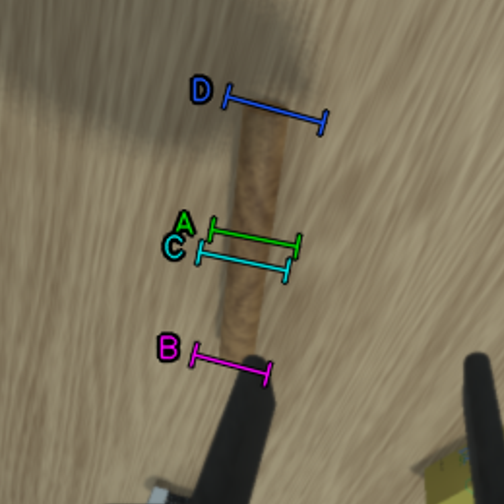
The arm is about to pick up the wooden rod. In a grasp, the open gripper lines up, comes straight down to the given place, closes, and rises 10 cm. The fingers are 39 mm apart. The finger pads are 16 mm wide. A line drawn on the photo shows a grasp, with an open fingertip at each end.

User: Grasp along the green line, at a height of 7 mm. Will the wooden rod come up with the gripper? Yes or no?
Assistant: Yes
